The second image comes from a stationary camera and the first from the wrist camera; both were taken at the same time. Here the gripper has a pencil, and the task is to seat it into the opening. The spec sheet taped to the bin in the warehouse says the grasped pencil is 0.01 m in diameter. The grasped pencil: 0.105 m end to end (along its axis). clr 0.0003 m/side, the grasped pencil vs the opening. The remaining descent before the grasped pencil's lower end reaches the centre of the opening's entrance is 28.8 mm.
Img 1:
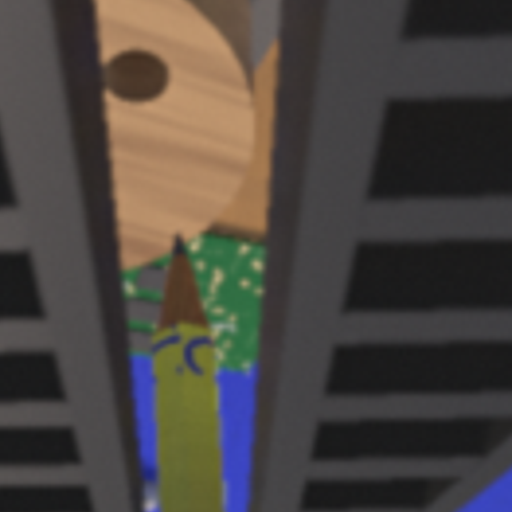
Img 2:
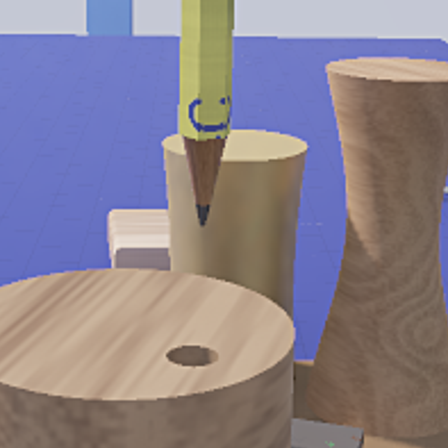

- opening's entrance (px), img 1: (136, 77)
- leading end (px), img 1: (178, 234)
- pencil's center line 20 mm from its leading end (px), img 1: (184, 355)
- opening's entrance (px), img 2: (192, 355)
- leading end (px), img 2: (202, 225)
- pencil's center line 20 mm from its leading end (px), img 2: (204, 123)
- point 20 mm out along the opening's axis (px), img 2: (194, 260)
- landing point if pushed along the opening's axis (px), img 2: (200, 368)
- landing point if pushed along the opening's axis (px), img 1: (176, 73)
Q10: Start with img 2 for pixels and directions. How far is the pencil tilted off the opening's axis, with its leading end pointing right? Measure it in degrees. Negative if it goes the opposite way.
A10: 0
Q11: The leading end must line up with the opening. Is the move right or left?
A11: left
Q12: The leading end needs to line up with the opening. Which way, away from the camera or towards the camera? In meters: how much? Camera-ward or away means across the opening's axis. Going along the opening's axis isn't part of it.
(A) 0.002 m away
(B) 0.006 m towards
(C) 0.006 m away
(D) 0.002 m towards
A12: C
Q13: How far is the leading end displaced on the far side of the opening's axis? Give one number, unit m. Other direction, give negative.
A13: -0.006
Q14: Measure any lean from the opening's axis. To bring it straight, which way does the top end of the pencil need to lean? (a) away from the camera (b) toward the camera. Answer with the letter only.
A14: a
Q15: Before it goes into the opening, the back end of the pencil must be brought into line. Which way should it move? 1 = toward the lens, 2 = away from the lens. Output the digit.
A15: 2
